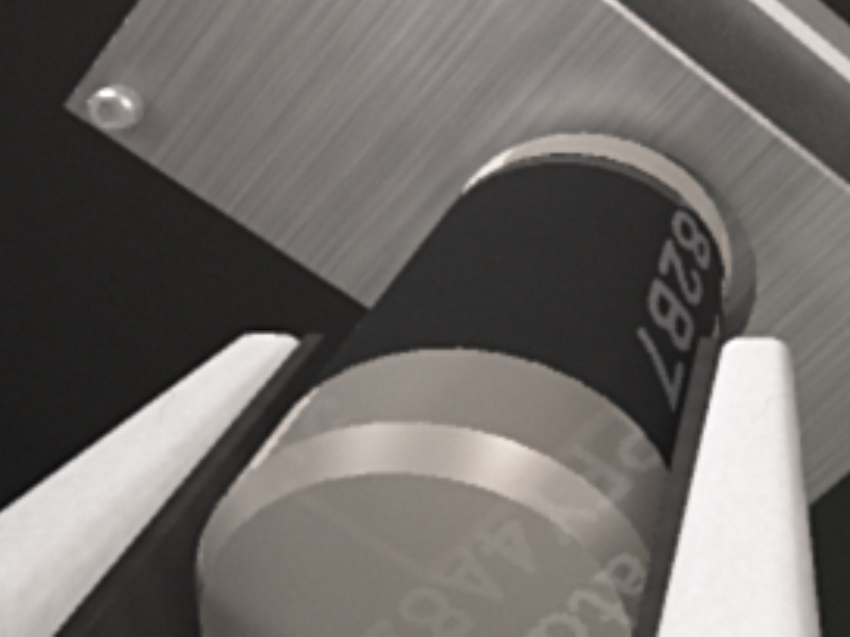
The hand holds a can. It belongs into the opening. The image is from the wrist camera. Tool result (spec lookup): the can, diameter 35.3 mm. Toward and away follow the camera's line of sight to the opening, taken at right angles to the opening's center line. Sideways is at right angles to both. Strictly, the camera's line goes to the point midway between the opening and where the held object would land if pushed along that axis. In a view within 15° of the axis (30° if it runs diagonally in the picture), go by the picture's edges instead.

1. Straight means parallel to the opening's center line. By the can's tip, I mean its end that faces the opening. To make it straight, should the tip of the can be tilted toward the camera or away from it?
The tip should be tilted 2° toward the camera.

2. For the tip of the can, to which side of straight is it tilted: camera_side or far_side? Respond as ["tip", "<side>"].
["tip", "far_side"]

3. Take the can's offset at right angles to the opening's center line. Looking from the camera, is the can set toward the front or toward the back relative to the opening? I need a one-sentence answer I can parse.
It is set toward the front.

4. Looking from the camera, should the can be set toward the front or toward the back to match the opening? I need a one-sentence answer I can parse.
It should be set toward the back.

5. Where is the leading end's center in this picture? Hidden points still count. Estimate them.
[594, 249]

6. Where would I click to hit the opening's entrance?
[600, 275]

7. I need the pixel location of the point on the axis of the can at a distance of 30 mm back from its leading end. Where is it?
[487, 487]

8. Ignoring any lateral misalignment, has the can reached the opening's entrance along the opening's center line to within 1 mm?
Yes

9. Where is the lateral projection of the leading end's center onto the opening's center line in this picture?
[599, 278]

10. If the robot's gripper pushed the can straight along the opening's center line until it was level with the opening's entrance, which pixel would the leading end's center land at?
[595, 246]

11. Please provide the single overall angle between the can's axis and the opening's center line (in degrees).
2 deg
